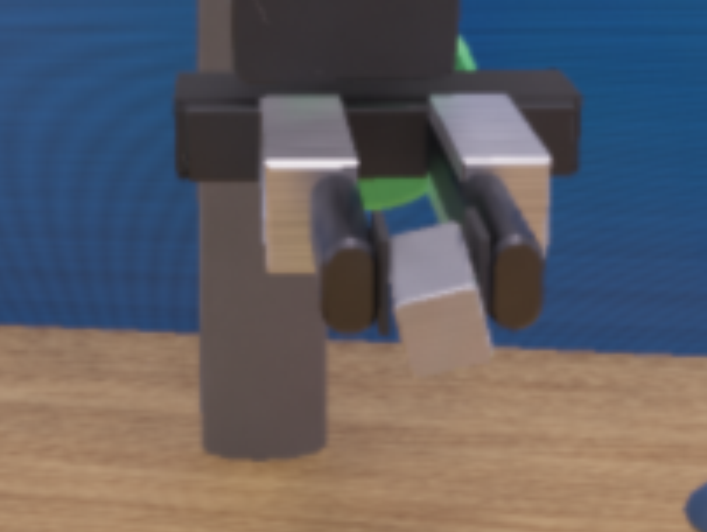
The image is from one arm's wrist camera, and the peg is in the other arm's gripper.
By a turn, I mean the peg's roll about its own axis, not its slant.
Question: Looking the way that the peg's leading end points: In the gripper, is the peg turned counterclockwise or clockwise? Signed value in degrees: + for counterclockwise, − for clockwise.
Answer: -14
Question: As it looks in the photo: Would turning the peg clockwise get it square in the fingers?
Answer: yes
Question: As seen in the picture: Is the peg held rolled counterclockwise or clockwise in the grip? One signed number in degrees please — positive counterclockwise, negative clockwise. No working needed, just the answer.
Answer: 14
